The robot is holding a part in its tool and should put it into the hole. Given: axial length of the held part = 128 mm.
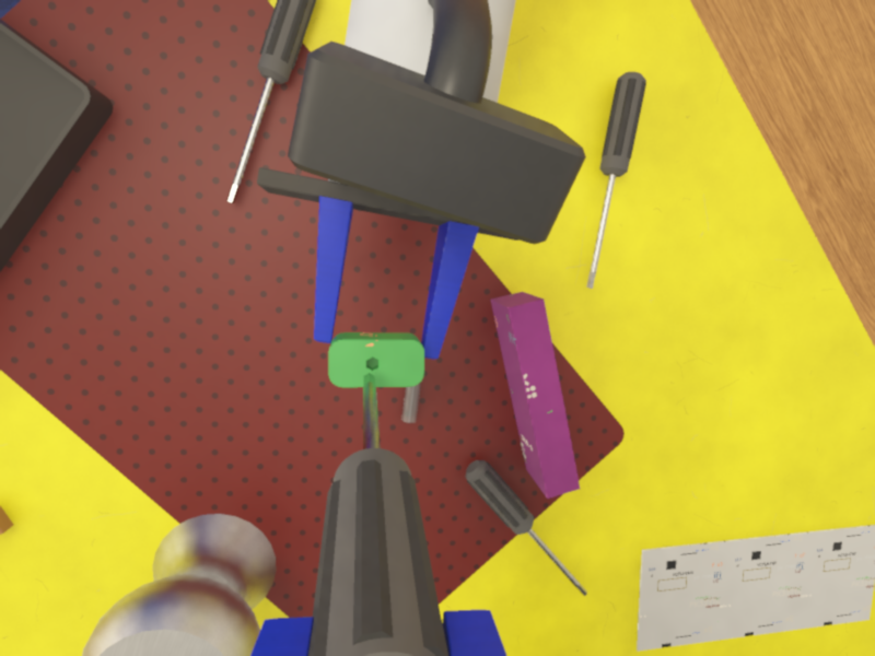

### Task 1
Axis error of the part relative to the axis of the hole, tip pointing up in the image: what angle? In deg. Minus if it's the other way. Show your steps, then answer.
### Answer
Tip at x=369, y=378
50 mm back along its center line: x=371, y=440
If it were straight, that would be at x=372, y=427
The difference has a component of 12.7 px down in the image
At about 3.85 px/mm, that's 12.7 / 3.85 = 3.3 mm
Its rear end leans asin(3.3 / 50) = 4° that way, so its tip points up in the image
=> 4

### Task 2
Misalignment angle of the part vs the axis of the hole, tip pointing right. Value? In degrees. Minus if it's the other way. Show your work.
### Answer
Tip at x=369, y=378
50 mm back along its center line: x=371, y=440
If it were straight, that would be at x=372, y=427
The difference has a component of 1.1 px left
At about 4.05 px/mm, that's 1.1 / 4.05 = 0.3 mm
Its rear end leans asin(0.3 / 50) = 0° that way
=> 0

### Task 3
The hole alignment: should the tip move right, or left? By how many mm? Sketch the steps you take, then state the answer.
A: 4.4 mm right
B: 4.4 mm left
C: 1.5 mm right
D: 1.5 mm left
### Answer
Tip at x=369, y=378, hole at x=372, y=364
Gap along the axis ≈ 9.4 mm
Pushed straight in, it lands at x=368, y=372
Its miss has a component of 4.1 px left
Scale that way ≈ 2.82 px/mm
Offset = 4.1 / 2.82 = 1.5 mm
=> C

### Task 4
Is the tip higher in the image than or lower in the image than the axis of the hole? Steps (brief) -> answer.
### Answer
Tip at x=369, y=378, hole at x=372, y=364
Gap along the axis ≈ 9.4 mm
Pushed straight in, it lands at x=368, y=372
Its miss has a component of 7.9 px down in the image
Scale that way ≈ 2.74 px/mm
Offset = 7.9 / 2.74 = 2.9 mm
=> Lower
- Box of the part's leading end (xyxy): [363, 372, 374, 384]
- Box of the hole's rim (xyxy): [366, 357, 378, 370]
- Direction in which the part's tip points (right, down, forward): [-0.14, -0.21, 0.97]
